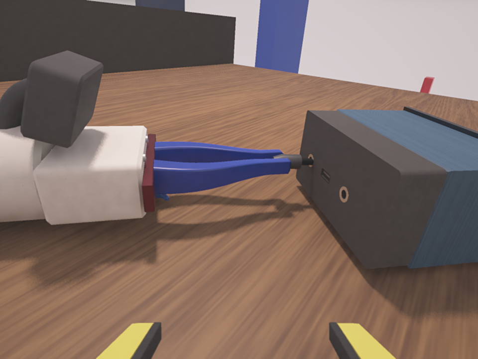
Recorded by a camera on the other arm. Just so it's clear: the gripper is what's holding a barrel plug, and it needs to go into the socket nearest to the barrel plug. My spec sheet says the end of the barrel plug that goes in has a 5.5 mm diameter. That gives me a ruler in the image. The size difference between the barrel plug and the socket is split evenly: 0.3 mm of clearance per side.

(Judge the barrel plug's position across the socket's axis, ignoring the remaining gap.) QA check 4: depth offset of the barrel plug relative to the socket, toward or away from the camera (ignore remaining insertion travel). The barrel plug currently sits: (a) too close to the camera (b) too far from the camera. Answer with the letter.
a

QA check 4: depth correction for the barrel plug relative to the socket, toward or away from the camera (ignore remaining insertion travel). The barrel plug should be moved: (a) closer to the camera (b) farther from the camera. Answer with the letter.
b

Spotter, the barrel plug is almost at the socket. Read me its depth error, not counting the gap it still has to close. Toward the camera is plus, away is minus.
+4.1 mm
